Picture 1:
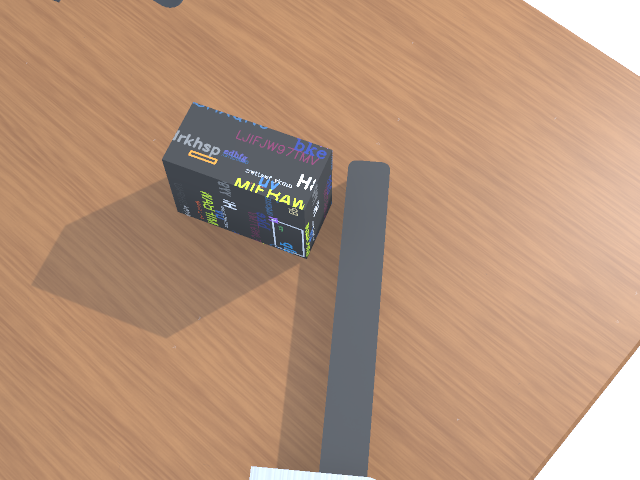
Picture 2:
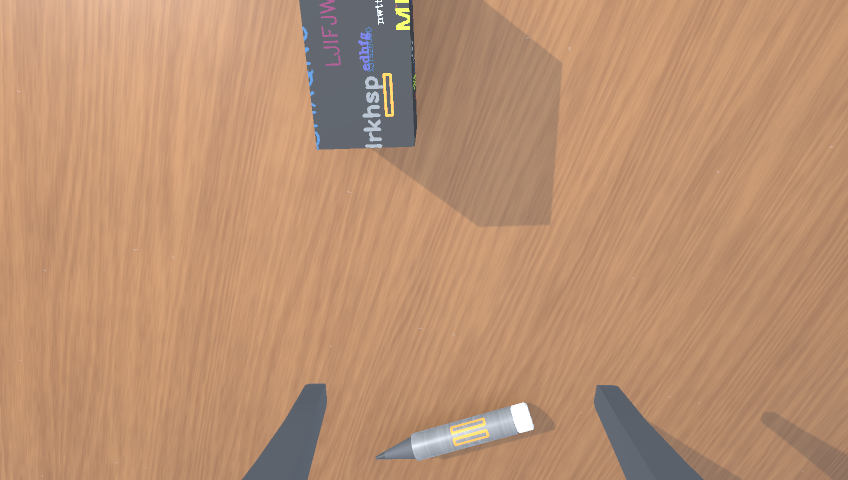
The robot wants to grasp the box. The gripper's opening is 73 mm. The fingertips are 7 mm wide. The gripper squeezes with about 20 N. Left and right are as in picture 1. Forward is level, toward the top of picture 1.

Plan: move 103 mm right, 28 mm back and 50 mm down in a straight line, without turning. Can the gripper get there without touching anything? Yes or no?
Yes
